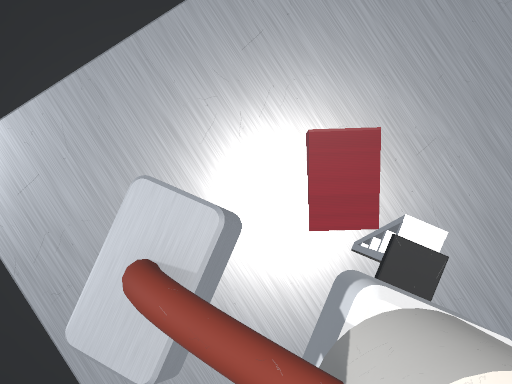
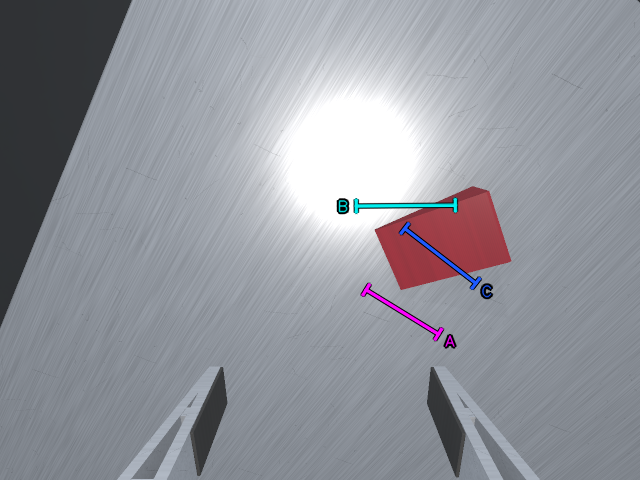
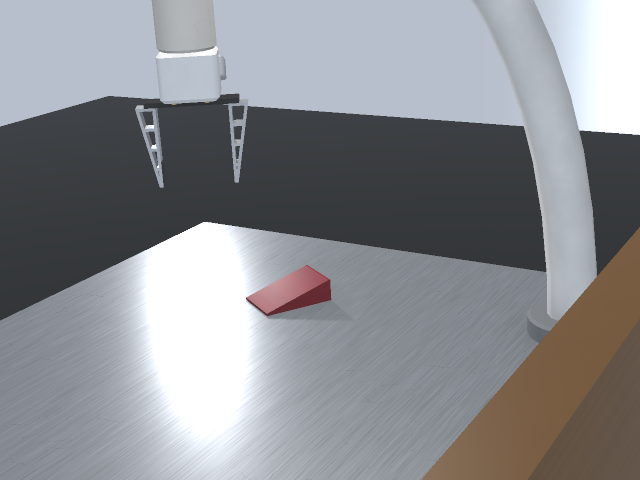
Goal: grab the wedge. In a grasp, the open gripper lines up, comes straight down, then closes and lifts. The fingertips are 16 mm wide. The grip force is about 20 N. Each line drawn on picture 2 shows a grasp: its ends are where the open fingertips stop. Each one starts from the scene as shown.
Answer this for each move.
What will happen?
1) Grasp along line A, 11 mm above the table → The fingers miss it, and close on air.
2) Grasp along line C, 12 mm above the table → It slips out of the fingers as they lift.
